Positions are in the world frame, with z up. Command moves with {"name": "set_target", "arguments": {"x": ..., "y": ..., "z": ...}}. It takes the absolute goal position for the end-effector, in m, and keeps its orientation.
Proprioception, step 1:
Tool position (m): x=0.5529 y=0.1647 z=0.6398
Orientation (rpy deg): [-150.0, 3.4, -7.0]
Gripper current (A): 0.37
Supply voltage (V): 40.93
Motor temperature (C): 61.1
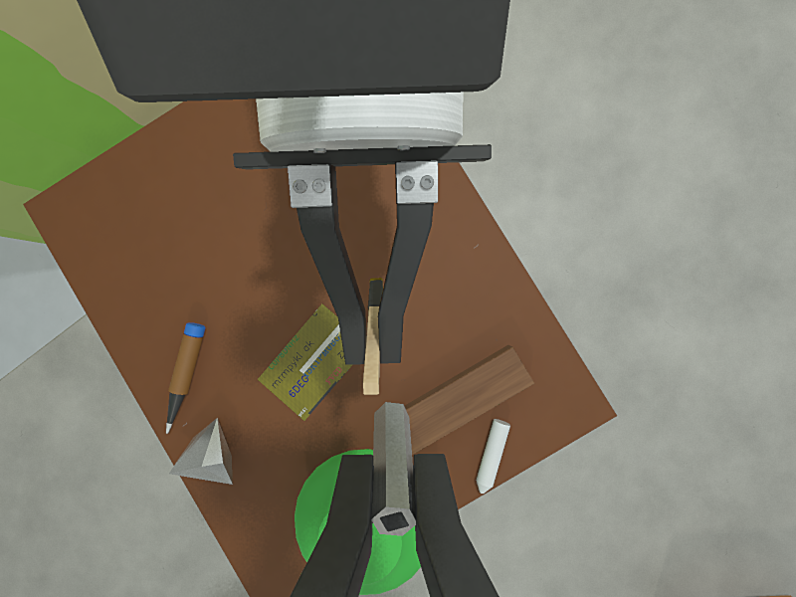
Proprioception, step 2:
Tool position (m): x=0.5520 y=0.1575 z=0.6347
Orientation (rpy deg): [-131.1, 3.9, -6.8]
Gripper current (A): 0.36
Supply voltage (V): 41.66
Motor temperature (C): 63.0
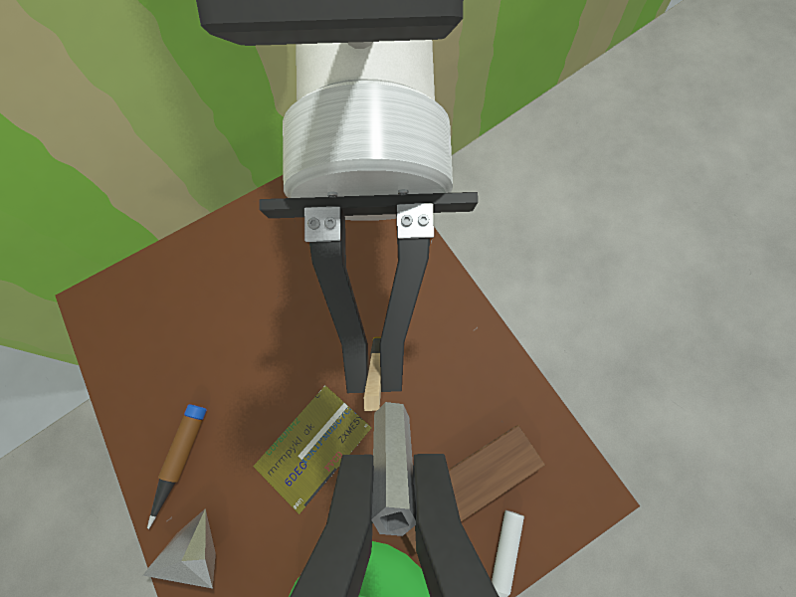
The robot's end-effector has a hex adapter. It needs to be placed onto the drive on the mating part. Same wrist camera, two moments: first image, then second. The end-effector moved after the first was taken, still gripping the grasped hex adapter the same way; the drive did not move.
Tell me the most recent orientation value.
[-131.1, 3.9, -6.8]

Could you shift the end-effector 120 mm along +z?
{"name": "set_target", "arguments": {"x": 0.5520, "y": 0.1575, "z": 0.7547}}
